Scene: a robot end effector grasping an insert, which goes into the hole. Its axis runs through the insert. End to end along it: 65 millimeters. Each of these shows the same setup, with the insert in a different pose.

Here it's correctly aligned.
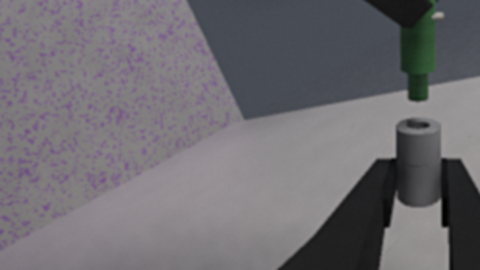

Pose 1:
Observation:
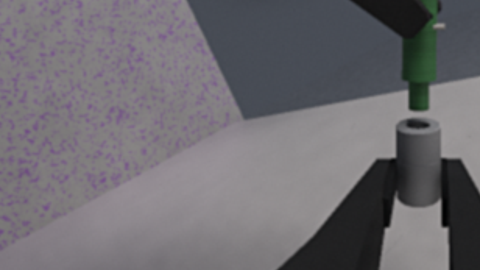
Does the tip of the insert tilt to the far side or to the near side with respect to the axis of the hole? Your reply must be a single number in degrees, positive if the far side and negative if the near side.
-7
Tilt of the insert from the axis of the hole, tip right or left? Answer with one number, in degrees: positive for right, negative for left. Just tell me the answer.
-1
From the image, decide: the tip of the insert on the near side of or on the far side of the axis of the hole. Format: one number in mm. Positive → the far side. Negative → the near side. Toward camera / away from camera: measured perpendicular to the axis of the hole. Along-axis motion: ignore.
0.0
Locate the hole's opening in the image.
x=418, y=124
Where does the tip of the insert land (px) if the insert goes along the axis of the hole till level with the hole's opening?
x=418, y=124

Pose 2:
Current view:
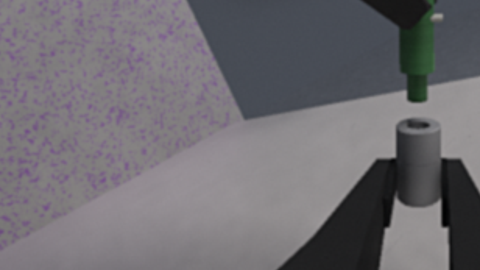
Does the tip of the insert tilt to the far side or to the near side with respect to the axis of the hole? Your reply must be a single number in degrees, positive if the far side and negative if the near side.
0
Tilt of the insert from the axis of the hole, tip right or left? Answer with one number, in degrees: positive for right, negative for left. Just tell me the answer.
0
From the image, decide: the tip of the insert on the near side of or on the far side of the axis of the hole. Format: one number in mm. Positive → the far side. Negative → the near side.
0.1
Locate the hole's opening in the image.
x=418, y=124
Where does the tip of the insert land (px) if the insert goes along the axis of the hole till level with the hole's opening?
x=417, y=124

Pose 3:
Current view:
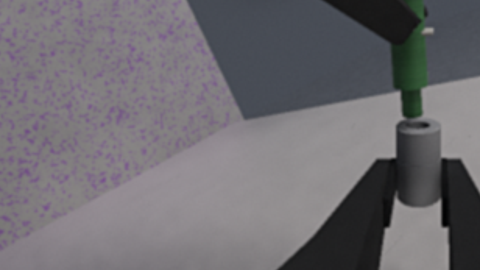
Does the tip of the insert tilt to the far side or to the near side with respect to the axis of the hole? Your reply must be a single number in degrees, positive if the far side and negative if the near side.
-2
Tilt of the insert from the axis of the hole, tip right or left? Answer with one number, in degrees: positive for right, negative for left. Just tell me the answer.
3
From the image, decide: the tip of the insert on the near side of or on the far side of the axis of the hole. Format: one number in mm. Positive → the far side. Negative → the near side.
-1.8
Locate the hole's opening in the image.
x=418, y=124
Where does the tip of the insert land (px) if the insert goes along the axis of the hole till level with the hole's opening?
x=412, y=126

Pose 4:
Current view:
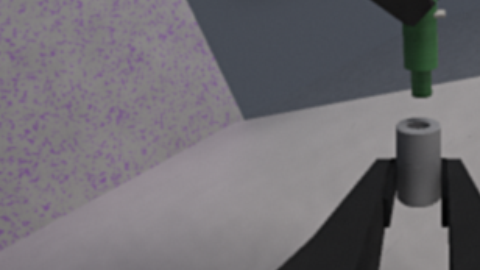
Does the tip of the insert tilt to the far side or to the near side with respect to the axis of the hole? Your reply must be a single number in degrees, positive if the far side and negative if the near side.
2
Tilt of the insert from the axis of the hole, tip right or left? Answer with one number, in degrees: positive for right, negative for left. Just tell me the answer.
1
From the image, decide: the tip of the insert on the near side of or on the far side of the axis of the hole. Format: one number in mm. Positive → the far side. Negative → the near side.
2.4
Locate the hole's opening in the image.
x=418, y=124
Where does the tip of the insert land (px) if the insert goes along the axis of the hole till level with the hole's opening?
x=422, y=121

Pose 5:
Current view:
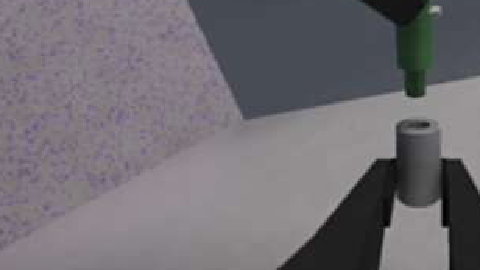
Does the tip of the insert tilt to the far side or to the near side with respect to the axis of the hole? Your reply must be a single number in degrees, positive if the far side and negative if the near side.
5
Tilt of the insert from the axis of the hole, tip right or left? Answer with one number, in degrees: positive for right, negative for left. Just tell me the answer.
1
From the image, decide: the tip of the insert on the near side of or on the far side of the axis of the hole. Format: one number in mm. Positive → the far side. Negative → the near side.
-3.3
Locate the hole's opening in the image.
x=418, y=124
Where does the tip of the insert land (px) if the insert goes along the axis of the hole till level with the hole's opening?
x=416, y=128

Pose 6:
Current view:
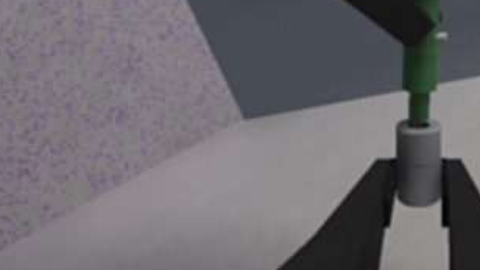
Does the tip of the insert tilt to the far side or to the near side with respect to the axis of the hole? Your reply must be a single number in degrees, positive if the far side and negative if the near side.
-2
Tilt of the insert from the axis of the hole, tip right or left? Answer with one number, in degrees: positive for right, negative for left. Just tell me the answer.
-2
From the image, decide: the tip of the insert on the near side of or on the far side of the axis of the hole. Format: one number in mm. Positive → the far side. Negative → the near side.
-1.4
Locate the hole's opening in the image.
x=418, y=124
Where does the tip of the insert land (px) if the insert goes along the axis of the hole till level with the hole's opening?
x=418, y=126

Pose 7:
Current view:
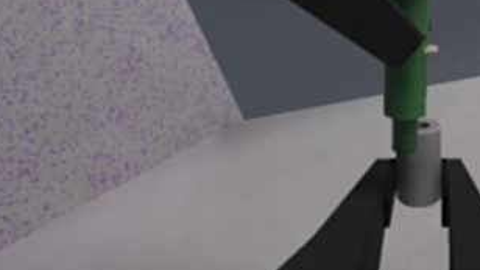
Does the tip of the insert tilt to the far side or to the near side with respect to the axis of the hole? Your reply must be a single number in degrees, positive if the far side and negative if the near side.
-3
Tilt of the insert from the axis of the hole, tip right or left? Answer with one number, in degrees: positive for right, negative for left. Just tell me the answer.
-2
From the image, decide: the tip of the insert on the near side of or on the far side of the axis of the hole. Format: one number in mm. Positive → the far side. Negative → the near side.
-31.5
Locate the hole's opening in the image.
x=418, y=124
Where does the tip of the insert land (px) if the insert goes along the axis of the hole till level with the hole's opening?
x=404, y=169
